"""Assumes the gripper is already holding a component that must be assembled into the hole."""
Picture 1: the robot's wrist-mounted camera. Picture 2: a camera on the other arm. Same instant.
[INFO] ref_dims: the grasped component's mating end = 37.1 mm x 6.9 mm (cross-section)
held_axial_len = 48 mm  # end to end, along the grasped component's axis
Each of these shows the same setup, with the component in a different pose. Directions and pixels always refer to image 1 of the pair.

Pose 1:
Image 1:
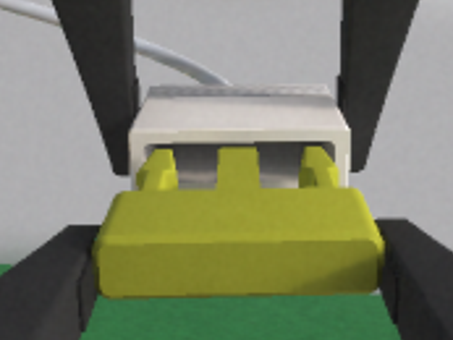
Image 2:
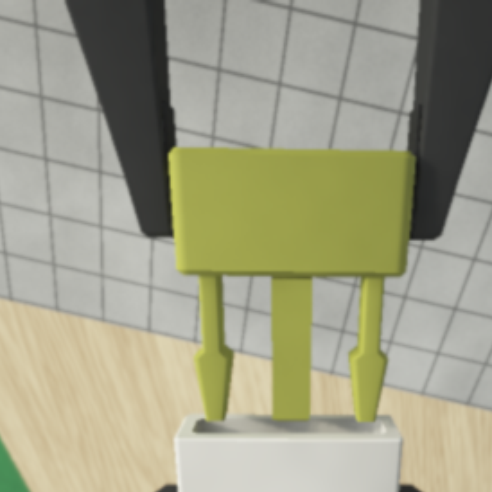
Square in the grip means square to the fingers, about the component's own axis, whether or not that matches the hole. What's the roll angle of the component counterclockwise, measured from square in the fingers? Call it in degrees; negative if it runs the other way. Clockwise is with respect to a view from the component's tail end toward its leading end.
0
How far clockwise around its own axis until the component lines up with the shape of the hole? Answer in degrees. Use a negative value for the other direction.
0
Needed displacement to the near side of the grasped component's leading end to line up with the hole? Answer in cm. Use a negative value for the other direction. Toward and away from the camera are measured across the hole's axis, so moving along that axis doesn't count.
-0.04
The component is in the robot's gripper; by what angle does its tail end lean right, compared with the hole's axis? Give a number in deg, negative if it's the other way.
0
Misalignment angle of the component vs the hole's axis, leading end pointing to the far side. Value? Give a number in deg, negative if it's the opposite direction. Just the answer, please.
0
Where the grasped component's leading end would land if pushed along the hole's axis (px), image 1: [238, 160]
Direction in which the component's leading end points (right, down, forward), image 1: [-0.04, -0.25, 0.97]
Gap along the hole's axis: 0.24 cm

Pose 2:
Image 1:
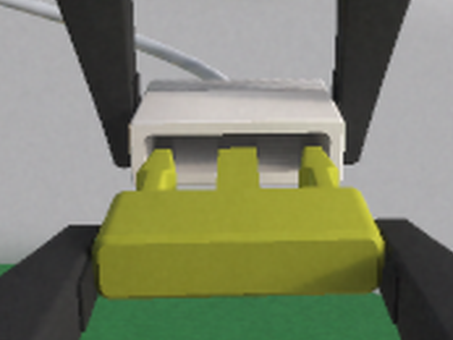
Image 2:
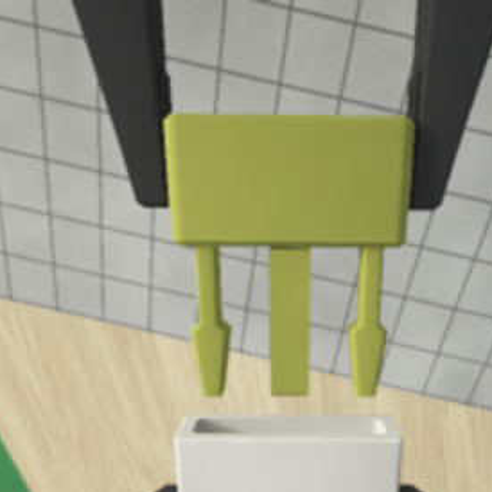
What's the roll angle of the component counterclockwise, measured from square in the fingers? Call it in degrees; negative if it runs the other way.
0
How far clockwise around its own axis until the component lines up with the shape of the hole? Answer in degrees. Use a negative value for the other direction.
0
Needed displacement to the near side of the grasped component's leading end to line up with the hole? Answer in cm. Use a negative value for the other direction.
0.00
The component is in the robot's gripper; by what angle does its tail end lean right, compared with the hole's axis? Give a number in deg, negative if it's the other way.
0
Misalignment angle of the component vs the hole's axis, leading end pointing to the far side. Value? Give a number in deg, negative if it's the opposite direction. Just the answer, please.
0
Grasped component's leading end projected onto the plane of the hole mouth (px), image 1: [237, 153]
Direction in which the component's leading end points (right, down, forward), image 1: [-0.04, -0.25, 0.97]
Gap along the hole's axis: 0.74 cm

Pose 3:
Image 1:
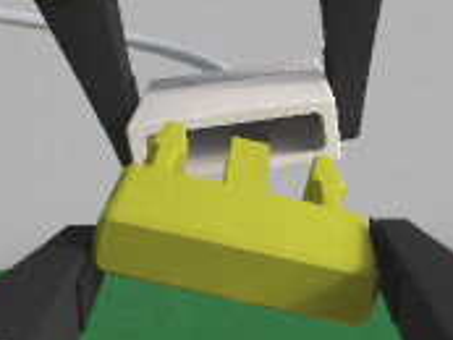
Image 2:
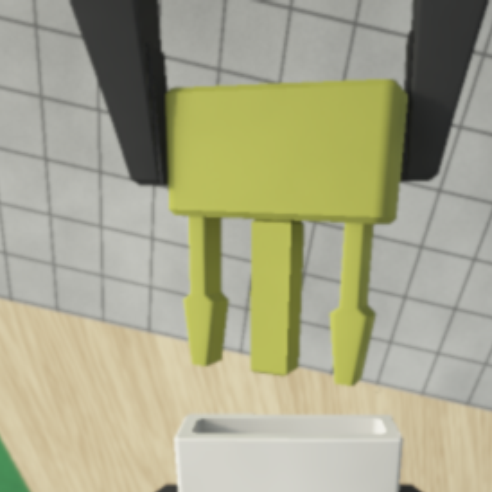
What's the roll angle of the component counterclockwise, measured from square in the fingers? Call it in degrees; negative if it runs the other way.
-14
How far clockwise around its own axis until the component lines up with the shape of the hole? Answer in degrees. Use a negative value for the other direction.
-21
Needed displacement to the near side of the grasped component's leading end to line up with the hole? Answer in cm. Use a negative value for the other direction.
-0.12
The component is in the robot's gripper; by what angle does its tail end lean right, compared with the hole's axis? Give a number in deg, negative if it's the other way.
-2
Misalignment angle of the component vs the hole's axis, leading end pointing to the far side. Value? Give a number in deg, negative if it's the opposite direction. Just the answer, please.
-2
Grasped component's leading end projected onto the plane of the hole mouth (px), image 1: [247, 138]
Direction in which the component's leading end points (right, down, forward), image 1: [0.01, -0.31, 0.95]
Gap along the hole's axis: 1.18 cm

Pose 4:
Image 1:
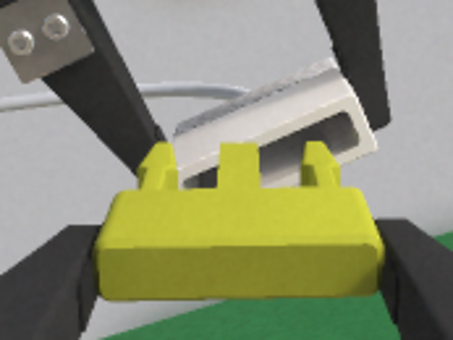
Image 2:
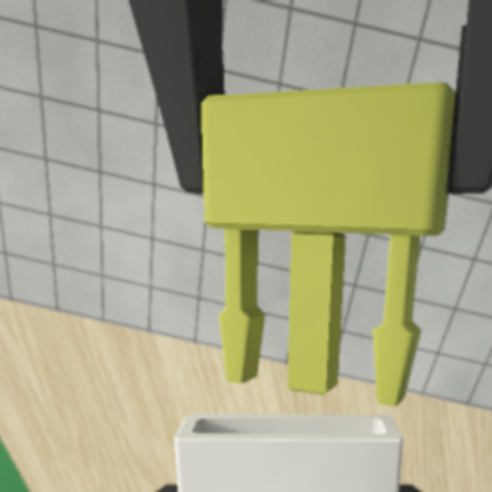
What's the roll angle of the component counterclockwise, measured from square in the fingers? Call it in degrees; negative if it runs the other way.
0
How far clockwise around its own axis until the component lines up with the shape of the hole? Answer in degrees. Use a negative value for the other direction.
-24
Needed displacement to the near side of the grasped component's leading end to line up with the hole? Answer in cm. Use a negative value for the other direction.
-0.47
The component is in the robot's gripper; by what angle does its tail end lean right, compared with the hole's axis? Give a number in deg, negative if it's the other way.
-1
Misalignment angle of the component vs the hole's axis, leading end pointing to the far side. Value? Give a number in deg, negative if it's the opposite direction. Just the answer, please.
-2
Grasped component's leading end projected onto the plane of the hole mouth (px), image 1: [238, 144]
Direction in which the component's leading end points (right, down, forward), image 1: [-0.03, -0.29, 0.96]
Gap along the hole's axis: 1.00 cm

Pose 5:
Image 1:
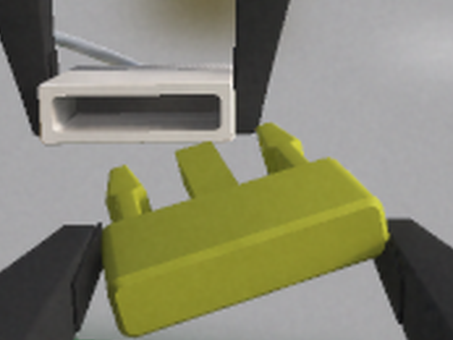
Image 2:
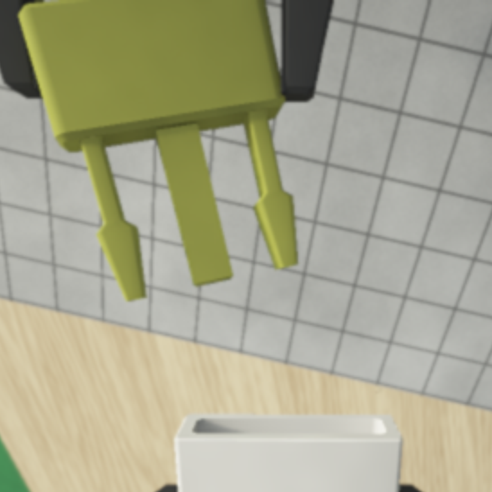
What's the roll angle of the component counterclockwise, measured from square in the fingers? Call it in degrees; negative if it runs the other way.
12
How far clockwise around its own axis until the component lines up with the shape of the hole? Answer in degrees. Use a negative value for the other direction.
13
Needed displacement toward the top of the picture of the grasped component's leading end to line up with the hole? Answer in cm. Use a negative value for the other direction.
0.51
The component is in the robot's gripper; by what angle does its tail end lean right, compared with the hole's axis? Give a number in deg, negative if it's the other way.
13
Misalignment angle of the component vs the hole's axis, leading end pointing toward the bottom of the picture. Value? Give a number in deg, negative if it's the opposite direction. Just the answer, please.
-7
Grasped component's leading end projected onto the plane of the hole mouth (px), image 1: [202, 135]
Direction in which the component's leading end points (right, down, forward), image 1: [-0.25, -0.27, 0.93]
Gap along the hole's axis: 2.77 cm

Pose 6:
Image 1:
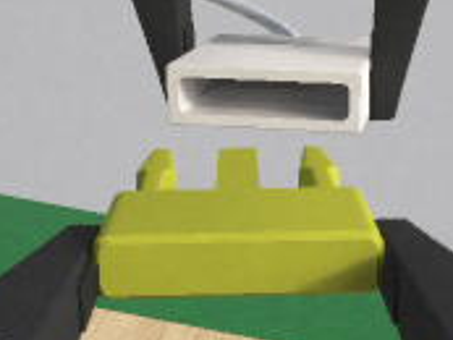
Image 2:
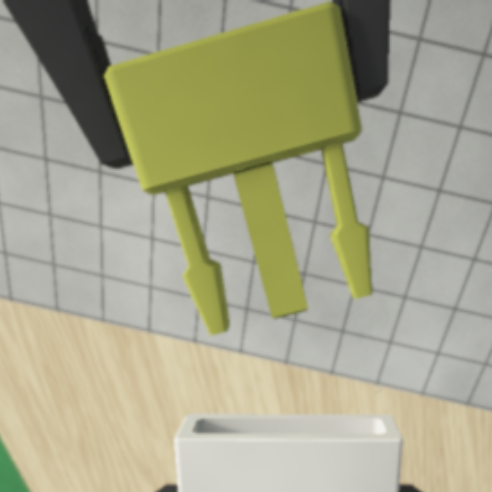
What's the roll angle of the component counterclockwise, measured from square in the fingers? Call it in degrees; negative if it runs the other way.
0
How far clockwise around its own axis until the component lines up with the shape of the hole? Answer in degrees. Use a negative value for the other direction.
0
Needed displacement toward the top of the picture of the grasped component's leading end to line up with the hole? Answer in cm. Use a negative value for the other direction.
0.81
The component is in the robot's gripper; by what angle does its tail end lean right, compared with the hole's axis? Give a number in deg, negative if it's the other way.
15
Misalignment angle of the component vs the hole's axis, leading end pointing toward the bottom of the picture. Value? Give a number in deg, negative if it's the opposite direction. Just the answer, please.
1
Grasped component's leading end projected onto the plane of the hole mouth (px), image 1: [261, 134]
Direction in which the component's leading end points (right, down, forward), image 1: [-0.04, -0.25, 0.97]
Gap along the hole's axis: 2.16 cm
